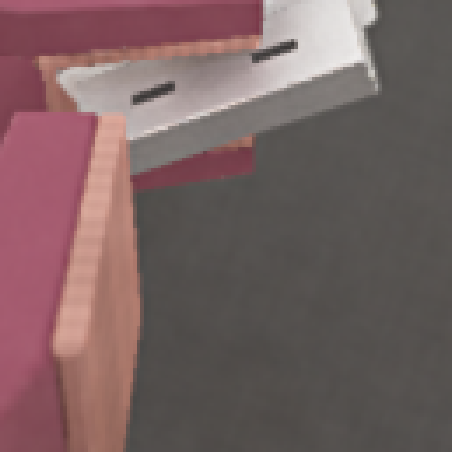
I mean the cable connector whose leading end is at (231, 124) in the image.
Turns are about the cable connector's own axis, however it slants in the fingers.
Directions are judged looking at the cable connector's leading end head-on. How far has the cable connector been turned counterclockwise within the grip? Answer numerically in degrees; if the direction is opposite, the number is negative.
+22

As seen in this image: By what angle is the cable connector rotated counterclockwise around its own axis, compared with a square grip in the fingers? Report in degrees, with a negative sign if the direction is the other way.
+22

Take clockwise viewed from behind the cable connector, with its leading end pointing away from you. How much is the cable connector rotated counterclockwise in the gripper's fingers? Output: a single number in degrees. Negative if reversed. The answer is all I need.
-22
